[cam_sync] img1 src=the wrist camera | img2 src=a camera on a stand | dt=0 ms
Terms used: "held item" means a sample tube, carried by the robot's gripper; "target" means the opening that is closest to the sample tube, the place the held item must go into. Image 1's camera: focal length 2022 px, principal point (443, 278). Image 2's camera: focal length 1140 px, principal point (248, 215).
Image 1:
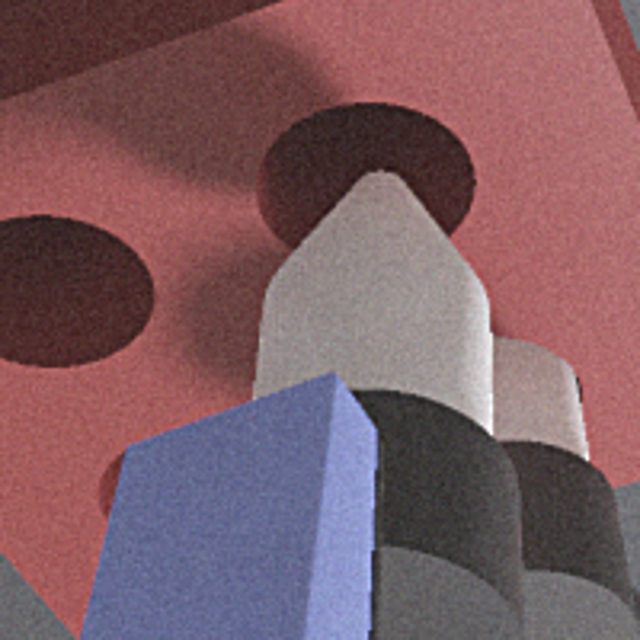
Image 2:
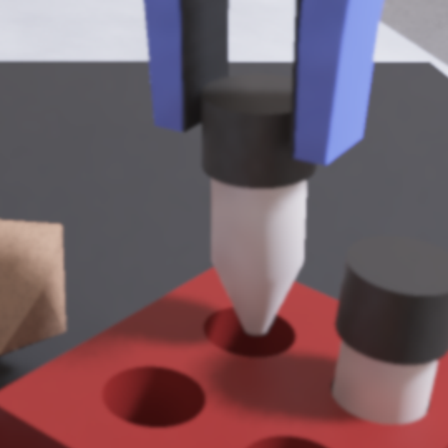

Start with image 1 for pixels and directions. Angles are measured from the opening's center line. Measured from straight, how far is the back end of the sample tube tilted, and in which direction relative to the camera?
4°, toward the camera
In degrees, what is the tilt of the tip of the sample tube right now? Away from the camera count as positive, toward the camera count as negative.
+4°
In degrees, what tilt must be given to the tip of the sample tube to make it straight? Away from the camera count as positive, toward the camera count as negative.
-4°
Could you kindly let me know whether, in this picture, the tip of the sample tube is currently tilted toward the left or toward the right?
The tip is tilted toward the right.
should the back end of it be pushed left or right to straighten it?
right
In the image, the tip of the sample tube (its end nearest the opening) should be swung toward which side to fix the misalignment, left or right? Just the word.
left
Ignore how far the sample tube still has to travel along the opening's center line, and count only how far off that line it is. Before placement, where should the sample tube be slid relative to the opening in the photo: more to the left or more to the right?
It should be slid more to the left.
